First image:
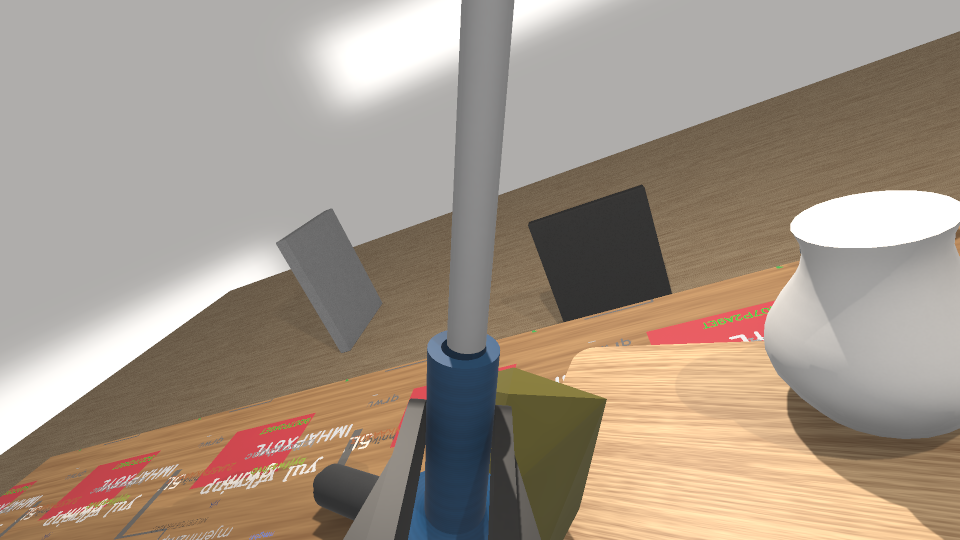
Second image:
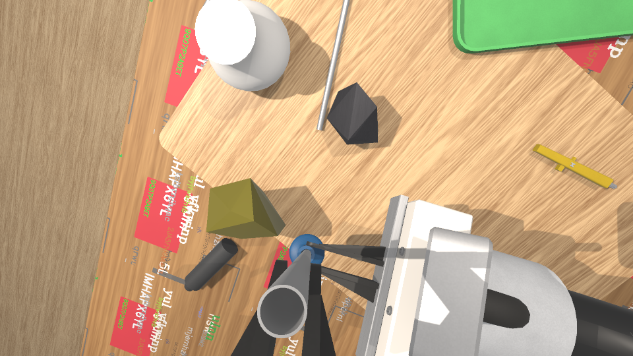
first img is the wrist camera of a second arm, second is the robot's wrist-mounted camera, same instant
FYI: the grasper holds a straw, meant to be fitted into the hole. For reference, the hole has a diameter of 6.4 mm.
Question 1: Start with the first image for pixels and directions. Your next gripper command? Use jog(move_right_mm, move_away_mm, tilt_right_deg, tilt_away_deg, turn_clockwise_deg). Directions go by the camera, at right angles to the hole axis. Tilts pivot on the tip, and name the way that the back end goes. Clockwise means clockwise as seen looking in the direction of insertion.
jog(-0.3, 0.3, 0, 0, 0)
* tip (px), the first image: (466, 342)
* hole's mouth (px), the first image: (463, 347)
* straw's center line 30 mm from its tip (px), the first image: (480, 113)
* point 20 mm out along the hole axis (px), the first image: (471, 207)
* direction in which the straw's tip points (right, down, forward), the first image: [-0.07, 0.92, 0.39]
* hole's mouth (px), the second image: (306, 254)
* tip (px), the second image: (306, 254)
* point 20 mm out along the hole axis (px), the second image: (305, 256)
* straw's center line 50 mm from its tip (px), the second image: (304, 259)
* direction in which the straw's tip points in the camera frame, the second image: [-0.01, 0.21, 0.98]
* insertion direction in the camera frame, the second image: [-0.01, 0.21, 0.98]
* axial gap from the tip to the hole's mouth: 0.9 mm
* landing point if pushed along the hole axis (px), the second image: (306, 254)
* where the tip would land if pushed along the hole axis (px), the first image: (466, 348)
